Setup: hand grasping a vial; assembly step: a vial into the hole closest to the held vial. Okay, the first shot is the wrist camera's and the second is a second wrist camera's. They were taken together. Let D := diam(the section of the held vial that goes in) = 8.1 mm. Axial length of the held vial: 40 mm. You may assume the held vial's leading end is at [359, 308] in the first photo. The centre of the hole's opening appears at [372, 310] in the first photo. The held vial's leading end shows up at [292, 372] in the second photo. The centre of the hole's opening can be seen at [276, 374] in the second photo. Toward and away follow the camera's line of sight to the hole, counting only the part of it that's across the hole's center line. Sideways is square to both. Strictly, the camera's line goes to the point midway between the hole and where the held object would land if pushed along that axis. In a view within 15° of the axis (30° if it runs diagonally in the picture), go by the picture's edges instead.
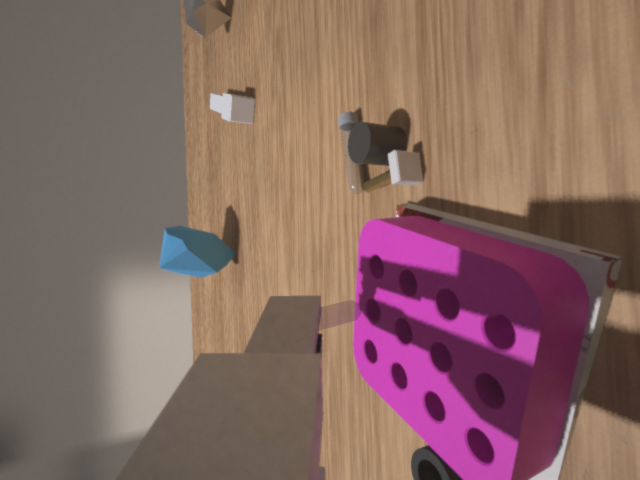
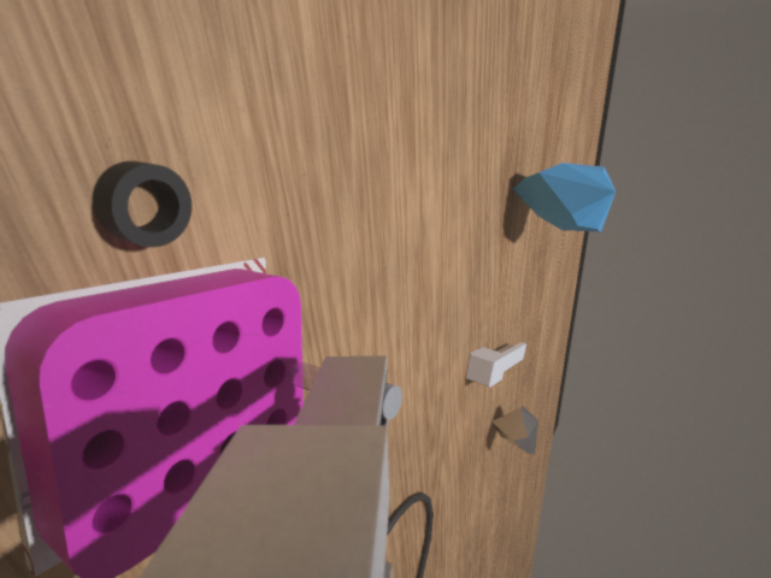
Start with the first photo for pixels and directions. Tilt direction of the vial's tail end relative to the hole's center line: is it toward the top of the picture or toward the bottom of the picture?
down
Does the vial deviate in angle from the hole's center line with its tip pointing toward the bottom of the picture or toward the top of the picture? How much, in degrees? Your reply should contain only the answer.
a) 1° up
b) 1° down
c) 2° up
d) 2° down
c
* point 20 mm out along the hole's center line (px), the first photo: [327, 320]
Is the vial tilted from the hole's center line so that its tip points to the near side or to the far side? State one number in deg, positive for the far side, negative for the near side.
-1
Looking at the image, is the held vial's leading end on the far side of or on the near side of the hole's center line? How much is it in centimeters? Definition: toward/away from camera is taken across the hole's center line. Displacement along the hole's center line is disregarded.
0.37 cm to the far side
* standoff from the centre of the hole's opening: 0.35 cm
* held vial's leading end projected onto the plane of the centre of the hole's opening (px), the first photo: [366, 307]
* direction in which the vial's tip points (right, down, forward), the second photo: [-0.82, -0.12, 0.55]
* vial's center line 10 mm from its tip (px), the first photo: [337, 314]
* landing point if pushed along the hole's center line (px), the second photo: [285, 369]
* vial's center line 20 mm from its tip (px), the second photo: [338, 386]
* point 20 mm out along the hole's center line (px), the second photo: [321, 390]
